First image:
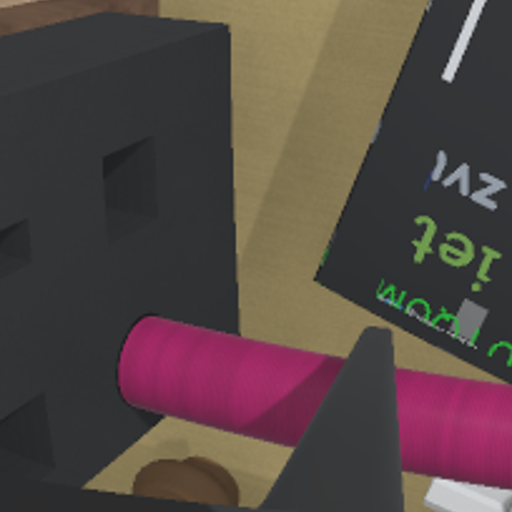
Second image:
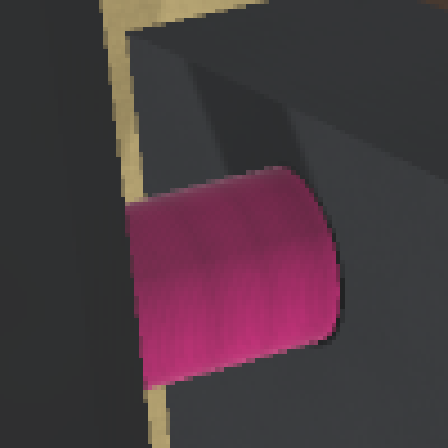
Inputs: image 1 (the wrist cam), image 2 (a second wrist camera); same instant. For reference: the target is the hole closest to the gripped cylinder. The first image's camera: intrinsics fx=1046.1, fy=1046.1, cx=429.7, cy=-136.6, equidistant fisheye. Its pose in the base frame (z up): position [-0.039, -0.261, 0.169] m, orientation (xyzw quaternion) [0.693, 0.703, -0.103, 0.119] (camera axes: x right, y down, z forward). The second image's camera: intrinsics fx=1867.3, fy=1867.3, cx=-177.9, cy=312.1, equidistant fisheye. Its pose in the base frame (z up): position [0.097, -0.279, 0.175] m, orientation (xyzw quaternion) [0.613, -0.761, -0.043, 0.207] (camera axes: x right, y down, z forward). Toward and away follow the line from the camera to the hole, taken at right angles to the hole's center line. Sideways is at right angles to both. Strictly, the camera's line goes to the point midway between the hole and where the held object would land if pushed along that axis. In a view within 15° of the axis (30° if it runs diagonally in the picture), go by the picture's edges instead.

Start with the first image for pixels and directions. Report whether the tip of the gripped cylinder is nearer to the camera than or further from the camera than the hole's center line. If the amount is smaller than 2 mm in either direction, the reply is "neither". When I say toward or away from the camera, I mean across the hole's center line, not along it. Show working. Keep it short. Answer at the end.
The first image: leading end at (145, 361), hole at (144, 360)
The second image: leading end at (294, 254), hole at (296, 255)
Let g be the gap along the axis, d the offset away from the first image's camera, and s the offset downward in the first image
s ≈ 0.1 mm
In the first image it looks 0.2 mm out along the axis: 0.86 g + 0.5 d = 0.2
In the second image it looks -0.1 mm across the axis (down is positive): -0.84 d - 0.54 s = -0.1
Solving: g = 0.2 mm, d = 0.1 mm
So: neither
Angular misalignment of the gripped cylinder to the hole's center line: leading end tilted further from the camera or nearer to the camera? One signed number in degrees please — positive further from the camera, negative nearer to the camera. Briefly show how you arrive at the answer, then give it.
If it were straight, the gripped cylinder would be seen about 60° from end-on
It's seen about 60° from end-on
Its rear end leans 60 - 60 = 0°
So: 0
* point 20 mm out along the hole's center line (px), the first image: (260, 389)
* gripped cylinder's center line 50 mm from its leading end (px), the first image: (462, 430)
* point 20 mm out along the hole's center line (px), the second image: (73, 315)
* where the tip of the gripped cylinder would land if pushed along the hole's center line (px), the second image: (296, 253)
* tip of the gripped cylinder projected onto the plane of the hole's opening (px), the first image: (144, 361)
